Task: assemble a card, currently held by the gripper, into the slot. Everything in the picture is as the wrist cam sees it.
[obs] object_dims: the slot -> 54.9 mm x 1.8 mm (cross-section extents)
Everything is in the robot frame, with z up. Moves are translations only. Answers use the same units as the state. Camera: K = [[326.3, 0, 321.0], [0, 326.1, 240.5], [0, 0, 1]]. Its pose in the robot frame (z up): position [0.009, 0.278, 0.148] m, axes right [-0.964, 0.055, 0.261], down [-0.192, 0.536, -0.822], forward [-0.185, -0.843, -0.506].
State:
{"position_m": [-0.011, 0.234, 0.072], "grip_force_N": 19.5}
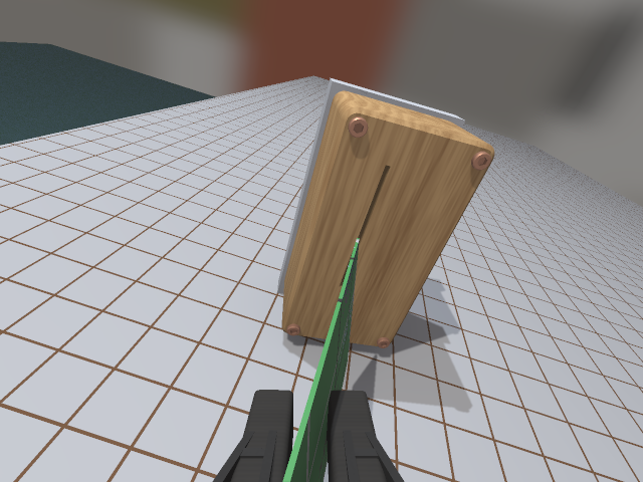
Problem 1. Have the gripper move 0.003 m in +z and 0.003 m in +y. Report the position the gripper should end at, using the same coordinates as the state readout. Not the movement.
[-0.011, 0.237, 0.075]
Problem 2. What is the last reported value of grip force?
19.5 N
